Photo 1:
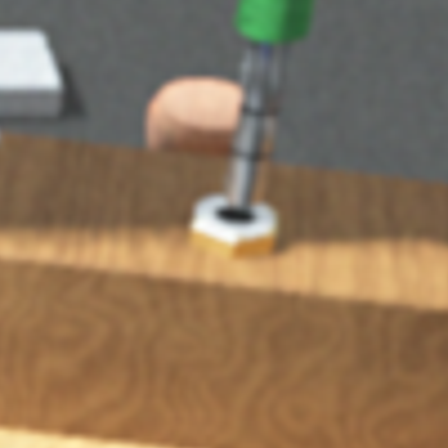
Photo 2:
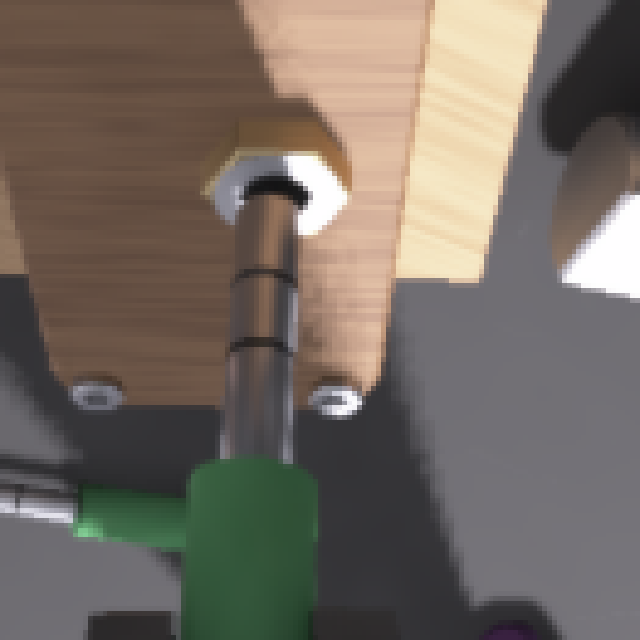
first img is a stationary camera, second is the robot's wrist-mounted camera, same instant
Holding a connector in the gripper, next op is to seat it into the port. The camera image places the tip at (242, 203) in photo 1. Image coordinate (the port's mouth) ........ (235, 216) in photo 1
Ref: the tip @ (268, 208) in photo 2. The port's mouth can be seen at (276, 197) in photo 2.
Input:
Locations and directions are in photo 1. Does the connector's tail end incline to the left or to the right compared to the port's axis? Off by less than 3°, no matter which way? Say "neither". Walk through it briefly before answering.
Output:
Tip at (242, 203)
30 mm back along its center line: (272, 27)
If it were straight, that would be at (272, 30)
The difference has a component of 0.2 px to the left
At about 6.6 px/mm, that's 0.2 / 6.6 = 0.0 mm
Its tail end leans asin(0.0 / 30) = 0° that way
Answer: neither
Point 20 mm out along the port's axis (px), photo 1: (254, 102)
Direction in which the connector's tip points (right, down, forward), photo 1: [-0.05, 0.81, 0.59]
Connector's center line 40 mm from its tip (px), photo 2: (247, 591)
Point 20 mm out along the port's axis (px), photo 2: (274, 374)
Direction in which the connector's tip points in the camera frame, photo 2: [0.04, -0.92, 0.38]
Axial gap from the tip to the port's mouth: 2.1 mm
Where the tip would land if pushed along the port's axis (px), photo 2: (268, 191)
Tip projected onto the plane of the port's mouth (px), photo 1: (240, 214)
